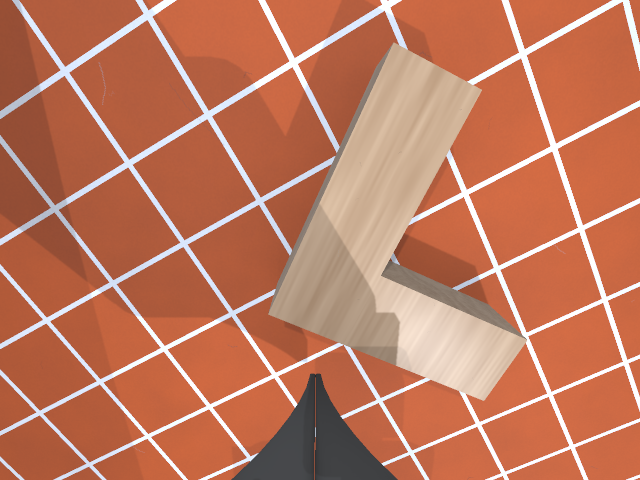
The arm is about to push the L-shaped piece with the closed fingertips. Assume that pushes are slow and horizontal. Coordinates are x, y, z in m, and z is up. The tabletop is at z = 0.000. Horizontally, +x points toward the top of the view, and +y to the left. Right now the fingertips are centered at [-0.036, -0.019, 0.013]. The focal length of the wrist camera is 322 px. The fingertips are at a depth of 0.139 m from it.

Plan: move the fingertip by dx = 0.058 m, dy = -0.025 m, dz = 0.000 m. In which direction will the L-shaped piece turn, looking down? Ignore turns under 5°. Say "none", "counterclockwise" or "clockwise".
none

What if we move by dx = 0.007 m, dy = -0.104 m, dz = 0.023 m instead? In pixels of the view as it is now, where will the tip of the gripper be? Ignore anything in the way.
[603, 410]
